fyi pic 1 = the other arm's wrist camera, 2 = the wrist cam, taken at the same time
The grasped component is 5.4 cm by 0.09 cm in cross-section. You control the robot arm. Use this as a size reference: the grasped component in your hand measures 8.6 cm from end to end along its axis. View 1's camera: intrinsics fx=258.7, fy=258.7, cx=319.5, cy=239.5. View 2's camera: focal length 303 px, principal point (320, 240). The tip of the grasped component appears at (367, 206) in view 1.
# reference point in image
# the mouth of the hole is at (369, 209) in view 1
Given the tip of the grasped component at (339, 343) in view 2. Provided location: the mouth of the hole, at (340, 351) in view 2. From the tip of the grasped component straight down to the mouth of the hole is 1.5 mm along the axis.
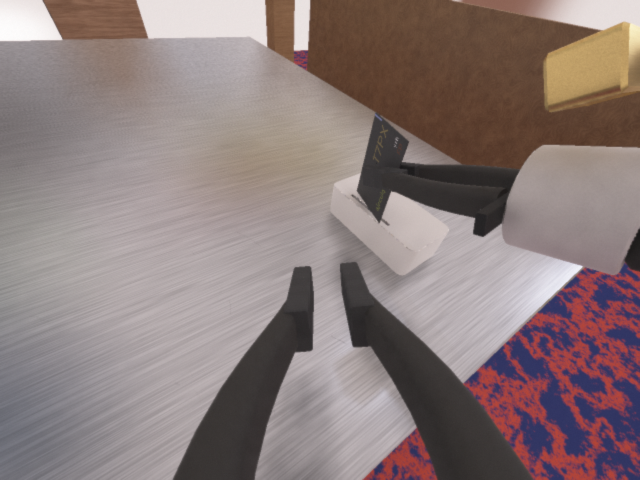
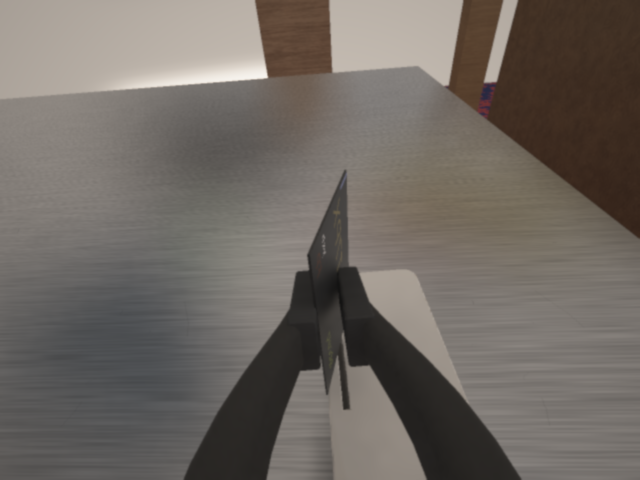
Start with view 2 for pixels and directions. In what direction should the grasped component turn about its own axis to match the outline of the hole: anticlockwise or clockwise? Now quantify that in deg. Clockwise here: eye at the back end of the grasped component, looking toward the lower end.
Anticlockwise, 17 degrees
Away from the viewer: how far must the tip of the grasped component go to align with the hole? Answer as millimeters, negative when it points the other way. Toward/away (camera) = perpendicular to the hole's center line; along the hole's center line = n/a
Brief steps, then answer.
View 2: lower end at (339, 343), hole at (340, 351)
View 1: lower end at (367, 206), hole at (369, 209)
Let g be the gap along the axis, d the offset away from view 2's camera, and s the offset to the right in view 2
s ≈ -0.4 mm
In view 2 it looks 3.9 mm out along the axis: 0.52 g + 0.86 d = 3.9
In view 1 it looks 2.4 mm out along the axis: 0.78 g + 0.38 d + 0.49 s = 2.4
Solving: g = 1.6 mm, d = 3.6 mm
Answer: -3.6
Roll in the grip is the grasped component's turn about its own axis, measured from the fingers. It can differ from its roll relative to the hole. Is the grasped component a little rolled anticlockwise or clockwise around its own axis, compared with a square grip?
Clockwise
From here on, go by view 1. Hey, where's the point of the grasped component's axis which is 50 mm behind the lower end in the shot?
(379, 164)
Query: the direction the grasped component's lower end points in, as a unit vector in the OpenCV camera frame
[-0.09, 0.67, 0.73]
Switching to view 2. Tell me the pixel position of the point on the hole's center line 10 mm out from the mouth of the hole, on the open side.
(339, 340)
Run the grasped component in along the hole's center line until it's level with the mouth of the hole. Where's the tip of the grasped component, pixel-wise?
(339, 345)
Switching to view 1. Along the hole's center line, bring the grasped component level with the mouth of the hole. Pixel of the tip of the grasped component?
(367, 207)
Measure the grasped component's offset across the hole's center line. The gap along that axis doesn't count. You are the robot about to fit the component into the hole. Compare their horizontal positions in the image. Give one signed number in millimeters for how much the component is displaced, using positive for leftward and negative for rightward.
+3.1 mm
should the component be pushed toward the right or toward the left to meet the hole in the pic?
toward the right
